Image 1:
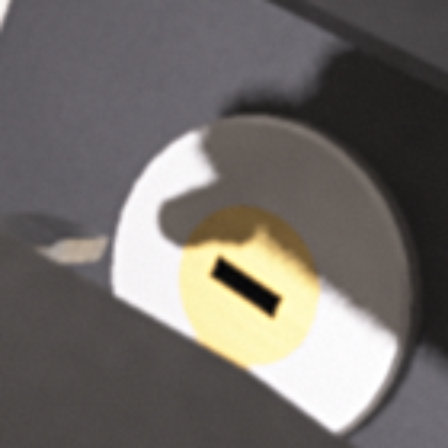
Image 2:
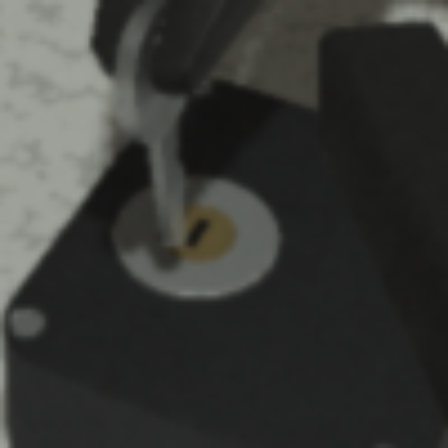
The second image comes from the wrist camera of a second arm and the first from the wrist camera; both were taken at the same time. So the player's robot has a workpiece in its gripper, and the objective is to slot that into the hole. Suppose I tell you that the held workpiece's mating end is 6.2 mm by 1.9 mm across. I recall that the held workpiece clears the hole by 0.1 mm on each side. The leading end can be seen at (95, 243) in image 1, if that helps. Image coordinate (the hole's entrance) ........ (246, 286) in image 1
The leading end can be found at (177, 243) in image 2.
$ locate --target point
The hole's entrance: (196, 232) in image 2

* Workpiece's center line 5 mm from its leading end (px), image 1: (51, 242)
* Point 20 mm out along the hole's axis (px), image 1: (46, 316)
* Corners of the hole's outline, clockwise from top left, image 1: (218, 252), (285, 296), (274, 320), (208, 276)
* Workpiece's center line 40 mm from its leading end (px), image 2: (149, 22)
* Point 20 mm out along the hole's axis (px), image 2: (201, 138)
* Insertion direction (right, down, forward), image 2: [-0.01, 0.72, 0.69]
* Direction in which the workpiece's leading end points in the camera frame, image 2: [0.10, 0.78, 0.62]
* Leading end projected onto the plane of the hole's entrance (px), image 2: (175, 272)
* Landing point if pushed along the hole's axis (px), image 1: (154, 235)
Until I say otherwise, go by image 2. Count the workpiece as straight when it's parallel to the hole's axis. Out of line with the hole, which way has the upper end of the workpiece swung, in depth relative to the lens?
Away from the lens
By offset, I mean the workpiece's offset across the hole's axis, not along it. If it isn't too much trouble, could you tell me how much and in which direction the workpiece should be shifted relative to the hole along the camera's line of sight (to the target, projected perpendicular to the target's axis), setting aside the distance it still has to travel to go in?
8.4 mm away from the camera
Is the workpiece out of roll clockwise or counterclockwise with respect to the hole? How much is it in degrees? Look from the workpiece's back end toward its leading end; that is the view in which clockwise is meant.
Counterclockwise, 3°
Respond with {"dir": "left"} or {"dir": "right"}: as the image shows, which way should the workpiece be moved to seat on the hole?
{"dir": "right"}
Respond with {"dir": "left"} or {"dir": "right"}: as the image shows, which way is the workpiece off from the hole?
{"dir": "left"}
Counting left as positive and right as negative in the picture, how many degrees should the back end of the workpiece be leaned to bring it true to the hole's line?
-7°
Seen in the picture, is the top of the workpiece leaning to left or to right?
left
